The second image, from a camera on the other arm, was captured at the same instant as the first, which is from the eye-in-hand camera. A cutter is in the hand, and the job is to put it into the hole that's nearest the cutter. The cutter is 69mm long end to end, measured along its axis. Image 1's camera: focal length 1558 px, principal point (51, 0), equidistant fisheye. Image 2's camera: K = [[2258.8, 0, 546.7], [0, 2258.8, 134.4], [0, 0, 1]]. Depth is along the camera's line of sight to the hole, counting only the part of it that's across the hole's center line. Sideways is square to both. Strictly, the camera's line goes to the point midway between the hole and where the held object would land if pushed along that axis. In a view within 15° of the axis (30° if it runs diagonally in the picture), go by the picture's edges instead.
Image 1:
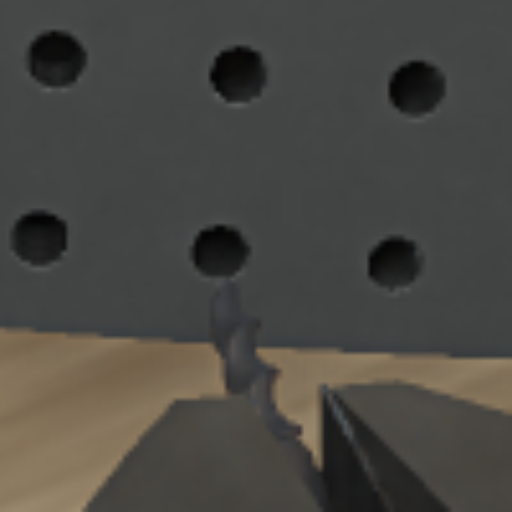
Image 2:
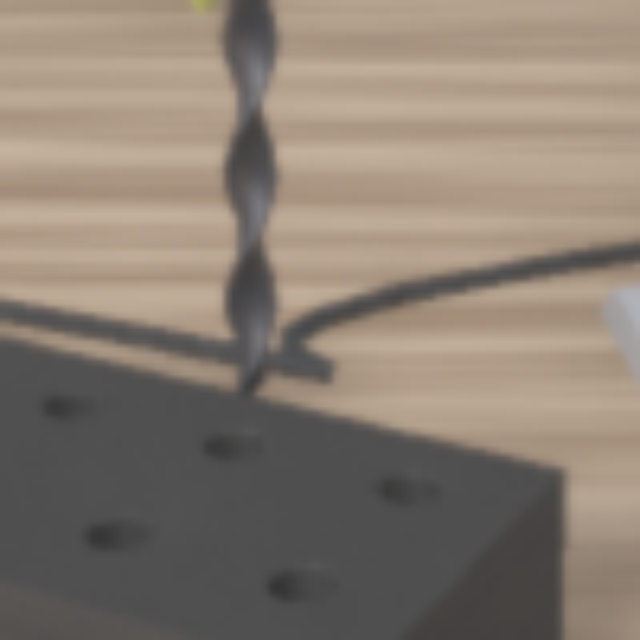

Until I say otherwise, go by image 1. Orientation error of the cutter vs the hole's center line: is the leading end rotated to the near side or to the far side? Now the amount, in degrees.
Near side, 2°
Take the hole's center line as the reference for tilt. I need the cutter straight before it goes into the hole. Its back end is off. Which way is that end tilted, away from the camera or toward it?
Away from the camera.
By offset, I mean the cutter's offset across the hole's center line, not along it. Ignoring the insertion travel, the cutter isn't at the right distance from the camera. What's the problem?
It's too far from the camera.
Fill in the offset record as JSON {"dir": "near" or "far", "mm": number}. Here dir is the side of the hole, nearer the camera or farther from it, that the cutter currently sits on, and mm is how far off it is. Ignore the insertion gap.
{"dir": "far", "mm": 3.9}
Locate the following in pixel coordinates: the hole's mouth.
(220, 253)
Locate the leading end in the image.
(227, 303)
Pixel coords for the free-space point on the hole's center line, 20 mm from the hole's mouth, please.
(244, 311)
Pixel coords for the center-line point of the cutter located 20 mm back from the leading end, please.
(252, 377)
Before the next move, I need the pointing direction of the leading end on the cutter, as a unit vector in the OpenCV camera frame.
[0.00, -0.14, 0.99]
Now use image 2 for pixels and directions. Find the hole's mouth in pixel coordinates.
(235, 444)
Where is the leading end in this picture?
(250, 386)
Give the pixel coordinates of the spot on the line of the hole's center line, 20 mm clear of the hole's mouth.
(229, 247)
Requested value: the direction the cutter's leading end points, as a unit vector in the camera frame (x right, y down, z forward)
[-0.04, 0.95, 0.30]
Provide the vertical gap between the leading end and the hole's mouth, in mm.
4.2 mm
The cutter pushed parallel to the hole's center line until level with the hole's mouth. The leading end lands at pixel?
(251, 425)
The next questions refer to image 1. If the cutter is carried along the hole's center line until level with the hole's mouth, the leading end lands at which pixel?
(222, 291)
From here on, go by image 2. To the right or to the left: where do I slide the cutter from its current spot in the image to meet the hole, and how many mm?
To the left, 1.6 mm
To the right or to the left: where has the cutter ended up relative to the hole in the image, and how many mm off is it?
To the right, 1.6 mm
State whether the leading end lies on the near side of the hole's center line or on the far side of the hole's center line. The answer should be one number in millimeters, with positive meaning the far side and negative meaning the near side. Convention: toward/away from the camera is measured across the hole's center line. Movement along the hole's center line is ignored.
+3.8
